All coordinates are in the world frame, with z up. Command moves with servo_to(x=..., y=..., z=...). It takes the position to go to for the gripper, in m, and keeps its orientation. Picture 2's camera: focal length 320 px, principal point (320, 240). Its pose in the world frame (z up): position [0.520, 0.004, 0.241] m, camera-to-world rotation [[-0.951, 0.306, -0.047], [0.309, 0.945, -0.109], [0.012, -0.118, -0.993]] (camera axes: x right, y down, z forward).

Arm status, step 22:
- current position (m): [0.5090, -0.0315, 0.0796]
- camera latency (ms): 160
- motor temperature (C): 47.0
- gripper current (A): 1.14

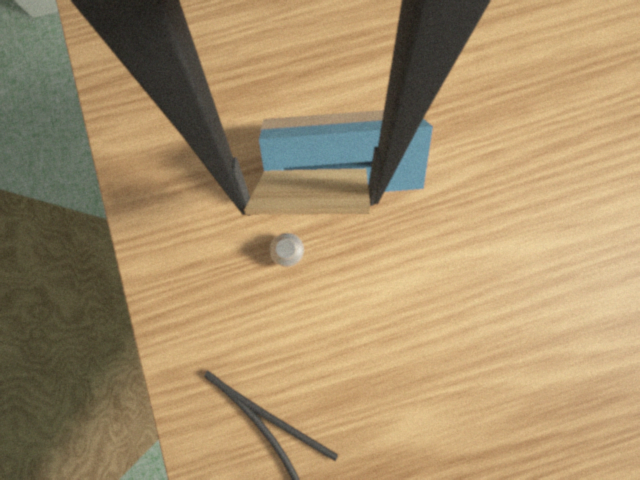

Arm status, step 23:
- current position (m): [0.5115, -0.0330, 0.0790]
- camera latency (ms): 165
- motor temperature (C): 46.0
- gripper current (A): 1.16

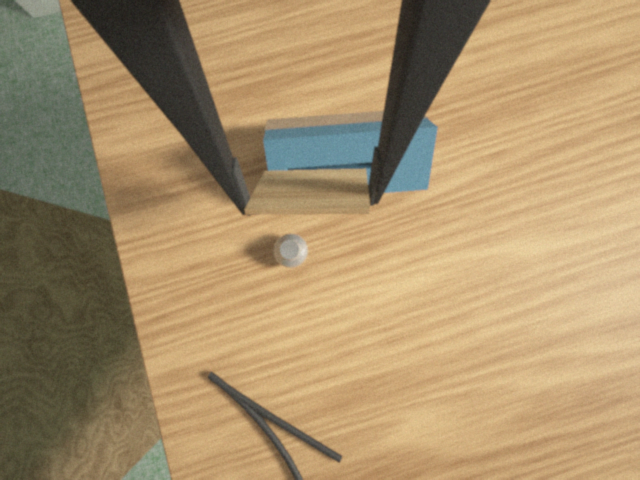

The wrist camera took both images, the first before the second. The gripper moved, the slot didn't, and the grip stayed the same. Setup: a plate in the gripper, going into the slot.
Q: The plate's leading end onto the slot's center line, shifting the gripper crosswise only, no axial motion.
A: servo_to(x=0.5009, y=-0.0234, z=0.0726)

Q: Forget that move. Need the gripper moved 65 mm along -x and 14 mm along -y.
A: servo_to(x=0.4465, y=-0.0470, z=0.0790)
